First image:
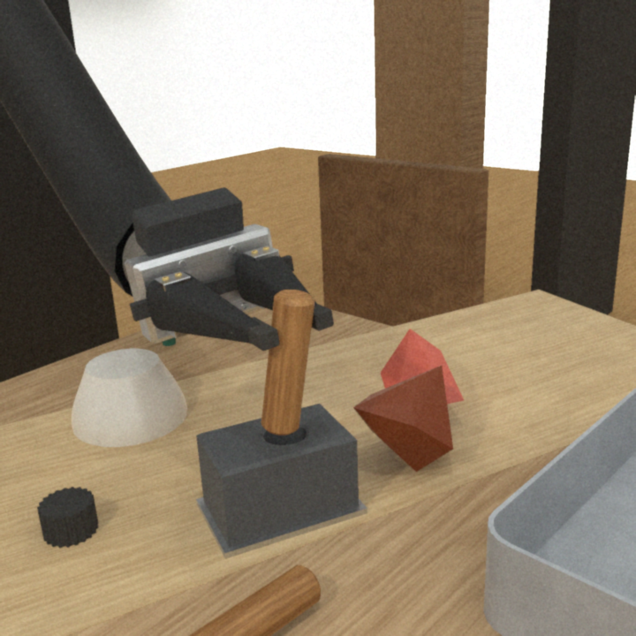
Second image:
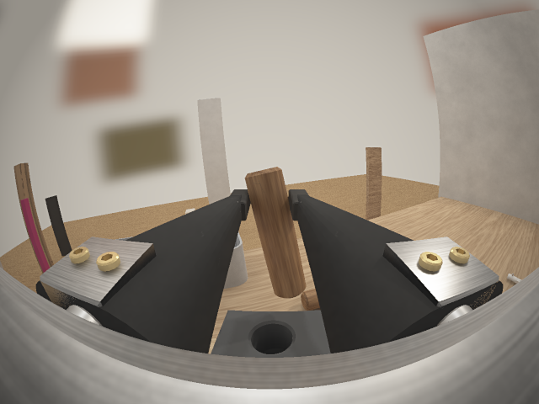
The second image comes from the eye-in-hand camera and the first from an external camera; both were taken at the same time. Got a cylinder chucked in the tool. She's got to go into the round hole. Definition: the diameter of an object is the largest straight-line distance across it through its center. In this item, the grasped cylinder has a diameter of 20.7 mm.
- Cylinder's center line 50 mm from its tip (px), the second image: (273, 216)
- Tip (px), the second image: (290, 290)
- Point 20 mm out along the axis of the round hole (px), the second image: (268, 314)
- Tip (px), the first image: (279, 427)
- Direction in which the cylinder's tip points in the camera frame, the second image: [0.22, 0.96, 0.16]
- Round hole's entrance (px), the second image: (271, 336)
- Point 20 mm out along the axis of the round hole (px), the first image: (282, 401)
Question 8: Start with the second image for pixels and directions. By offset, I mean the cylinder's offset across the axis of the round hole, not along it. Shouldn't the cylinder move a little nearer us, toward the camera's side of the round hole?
Yes
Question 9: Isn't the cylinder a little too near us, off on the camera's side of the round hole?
No
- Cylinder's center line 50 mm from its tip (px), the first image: (289, 343)
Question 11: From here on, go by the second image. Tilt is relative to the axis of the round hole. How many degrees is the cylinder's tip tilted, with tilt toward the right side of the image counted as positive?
8°
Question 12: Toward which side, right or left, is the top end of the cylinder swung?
left
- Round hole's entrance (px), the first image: (284, 432)
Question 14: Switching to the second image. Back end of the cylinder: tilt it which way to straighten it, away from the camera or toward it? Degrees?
Toward the camera, 5°
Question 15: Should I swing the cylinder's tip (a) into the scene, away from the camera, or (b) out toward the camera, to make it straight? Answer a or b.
a
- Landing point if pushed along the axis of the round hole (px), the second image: (291, 310)
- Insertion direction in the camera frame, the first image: [0.04, 0.93, 0.36]
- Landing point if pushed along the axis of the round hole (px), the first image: (281, 456)
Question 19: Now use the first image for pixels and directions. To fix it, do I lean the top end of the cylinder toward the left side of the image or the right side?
Left side
